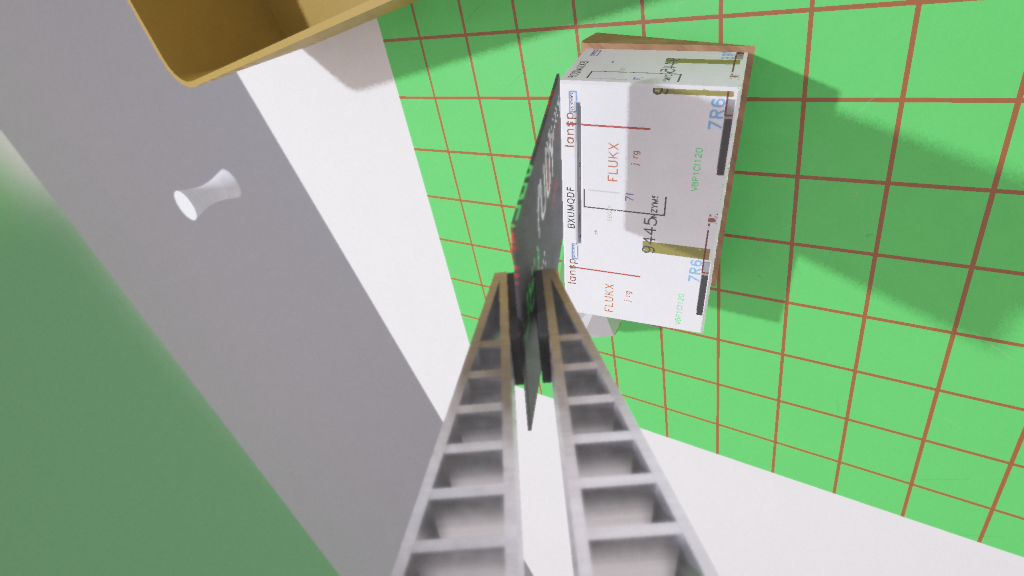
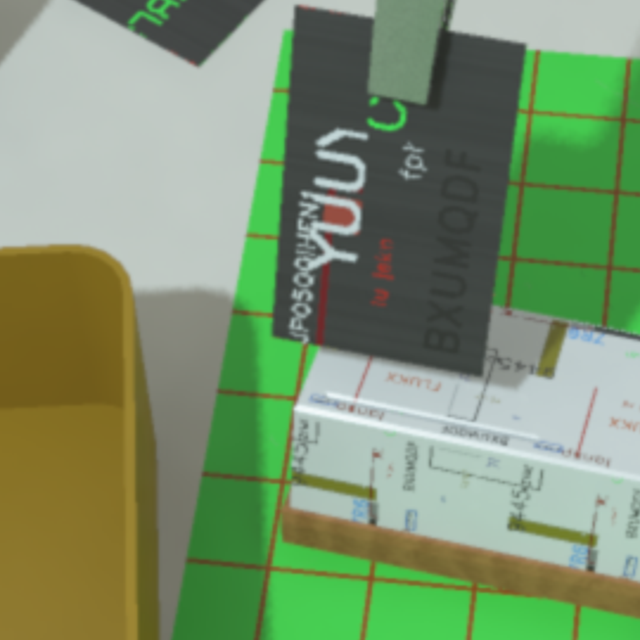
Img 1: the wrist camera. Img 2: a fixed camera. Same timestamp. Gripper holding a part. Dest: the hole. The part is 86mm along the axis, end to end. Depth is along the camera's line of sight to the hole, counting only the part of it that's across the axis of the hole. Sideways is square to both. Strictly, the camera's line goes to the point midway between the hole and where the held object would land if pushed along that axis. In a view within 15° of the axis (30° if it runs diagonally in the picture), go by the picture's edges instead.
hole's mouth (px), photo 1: [578, 179]
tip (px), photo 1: [560, 160]
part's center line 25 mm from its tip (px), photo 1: [552, 198]
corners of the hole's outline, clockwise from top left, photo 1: [575, 105], [580, 105], [581, 242], [577, 242]
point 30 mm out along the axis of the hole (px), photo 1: [553, 222]
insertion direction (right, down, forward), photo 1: [0.34, -0.59, 0.73]
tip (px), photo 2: [376, 357]
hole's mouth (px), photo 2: [431, 417]
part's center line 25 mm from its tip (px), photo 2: [385, 266]
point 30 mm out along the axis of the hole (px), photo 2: [440, 325]
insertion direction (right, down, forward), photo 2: [-0.04, 0.66, 0.75]
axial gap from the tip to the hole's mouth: 0.0172 m
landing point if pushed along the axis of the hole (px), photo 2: [372, 408]
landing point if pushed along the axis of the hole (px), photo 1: [574, 138]
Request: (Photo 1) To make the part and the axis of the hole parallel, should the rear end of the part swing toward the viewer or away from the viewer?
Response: away
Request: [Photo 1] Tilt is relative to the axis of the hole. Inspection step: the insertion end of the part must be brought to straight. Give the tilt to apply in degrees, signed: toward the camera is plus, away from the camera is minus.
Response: 6°
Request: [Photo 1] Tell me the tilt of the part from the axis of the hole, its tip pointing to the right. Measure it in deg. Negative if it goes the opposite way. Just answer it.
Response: -9
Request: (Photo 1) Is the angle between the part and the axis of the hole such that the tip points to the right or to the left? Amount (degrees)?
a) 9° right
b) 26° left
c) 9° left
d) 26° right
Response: c
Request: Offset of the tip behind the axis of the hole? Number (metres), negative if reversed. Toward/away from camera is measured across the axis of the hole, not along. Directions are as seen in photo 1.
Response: -0.0125
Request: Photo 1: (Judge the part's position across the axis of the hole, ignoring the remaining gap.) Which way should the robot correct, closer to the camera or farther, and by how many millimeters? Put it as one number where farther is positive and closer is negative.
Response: +12.5 mm
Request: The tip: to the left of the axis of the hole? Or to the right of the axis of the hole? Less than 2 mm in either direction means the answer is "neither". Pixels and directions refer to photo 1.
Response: left
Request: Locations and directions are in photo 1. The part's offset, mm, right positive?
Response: -8.4 mm
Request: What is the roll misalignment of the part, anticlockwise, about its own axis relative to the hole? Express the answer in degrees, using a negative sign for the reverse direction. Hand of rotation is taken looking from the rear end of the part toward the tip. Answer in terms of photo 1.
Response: 0
